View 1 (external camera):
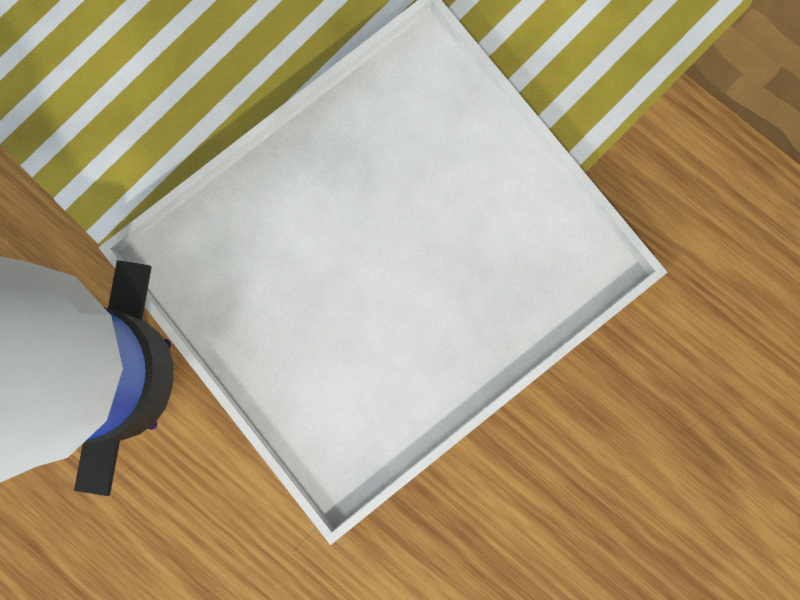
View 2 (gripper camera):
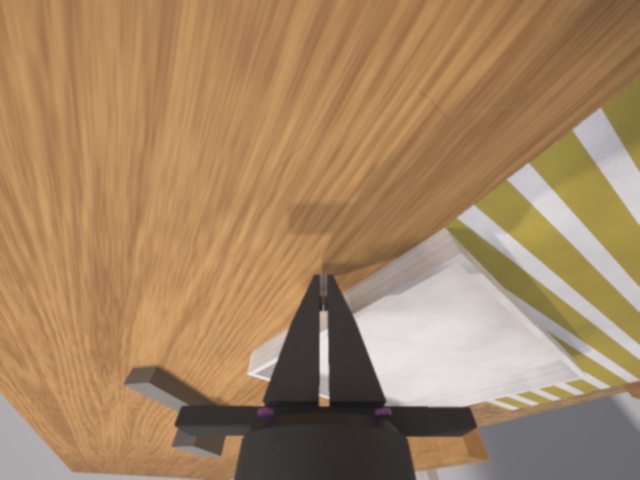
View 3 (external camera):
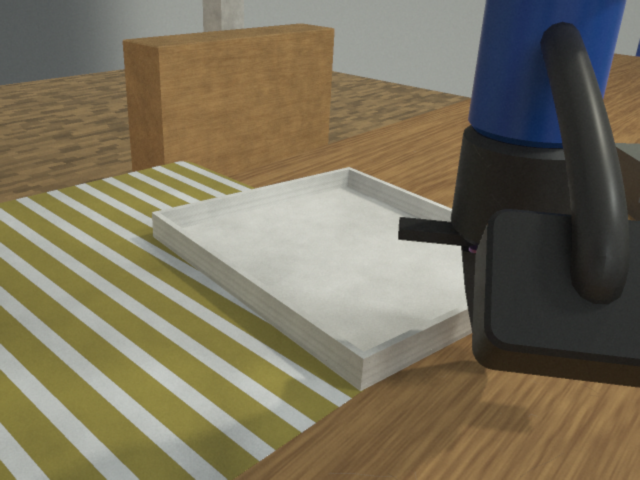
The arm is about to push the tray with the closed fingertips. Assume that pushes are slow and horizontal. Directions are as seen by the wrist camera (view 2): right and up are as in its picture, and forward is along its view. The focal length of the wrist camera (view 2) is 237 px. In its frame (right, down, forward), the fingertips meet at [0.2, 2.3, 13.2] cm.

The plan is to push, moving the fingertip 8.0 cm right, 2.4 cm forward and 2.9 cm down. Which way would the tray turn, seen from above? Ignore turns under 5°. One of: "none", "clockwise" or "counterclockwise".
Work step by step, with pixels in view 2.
The push goes from [323, 281] to [443, 319].
In view 2, it goes mostly right.
The center of mass is at [412, 357]. Projected to the push's height, it's at [413, 361].
The push's line passes above the center of mass.
Pushing right, above the center of mass, turns it clockwise.
Answer: clockwise

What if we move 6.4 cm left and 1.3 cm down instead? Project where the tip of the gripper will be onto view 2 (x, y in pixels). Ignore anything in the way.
[209, 305]

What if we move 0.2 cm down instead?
[323, 286]
